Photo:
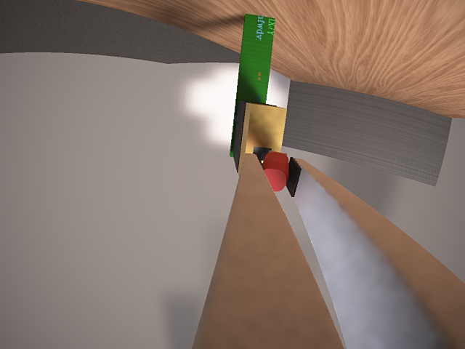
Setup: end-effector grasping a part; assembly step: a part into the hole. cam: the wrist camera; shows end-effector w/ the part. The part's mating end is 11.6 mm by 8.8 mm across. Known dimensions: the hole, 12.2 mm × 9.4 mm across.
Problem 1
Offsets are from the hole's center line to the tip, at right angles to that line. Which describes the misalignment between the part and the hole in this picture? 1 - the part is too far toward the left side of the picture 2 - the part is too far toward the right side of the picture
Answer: 2
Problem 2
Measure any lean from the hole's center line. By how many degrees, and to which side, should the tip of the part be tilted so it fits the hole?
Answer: 17° to the left
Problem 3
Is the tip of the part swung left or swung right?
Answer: It's swung right.
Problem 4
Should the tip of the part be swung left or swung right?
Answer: It should be swung left.
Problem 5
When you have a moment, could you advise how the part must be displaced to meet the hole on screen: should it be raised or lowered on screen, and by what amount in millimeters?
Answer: Raised, 1.7 mm
